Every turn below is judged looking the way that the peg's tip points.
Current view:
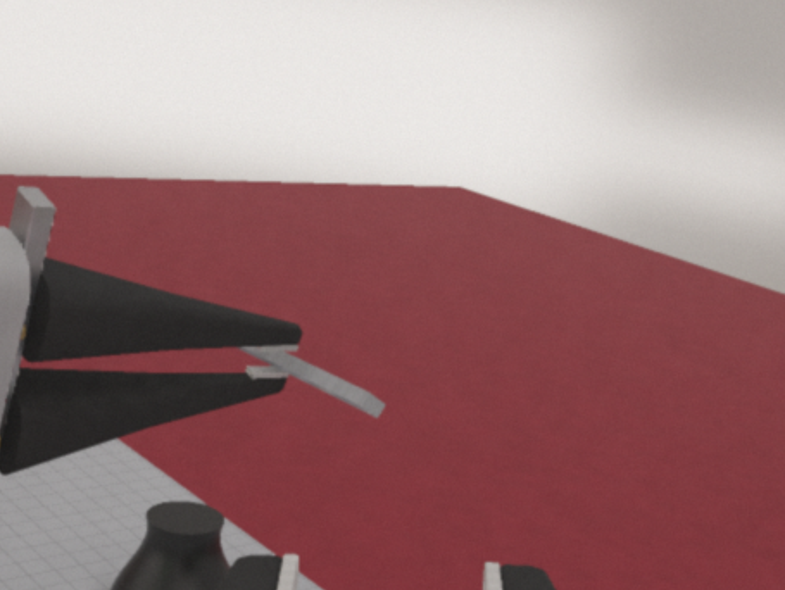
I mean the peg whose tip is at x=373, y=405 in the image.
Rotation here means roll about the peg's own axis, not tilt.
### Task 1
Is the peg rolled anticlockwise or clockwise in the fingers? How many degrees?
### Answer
anticlockwise, 30°
